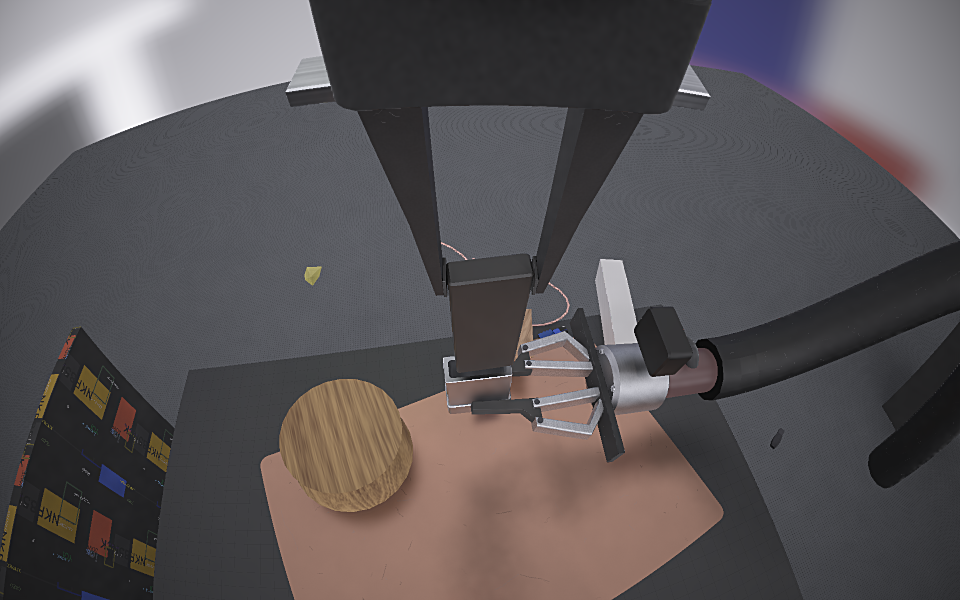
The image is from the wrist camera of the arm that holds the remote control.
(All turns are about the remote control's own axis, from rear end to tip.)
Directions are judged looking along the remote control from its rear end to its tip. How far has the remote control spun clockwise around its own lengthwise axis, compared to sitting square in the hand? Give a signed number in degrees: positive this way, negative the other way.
-7
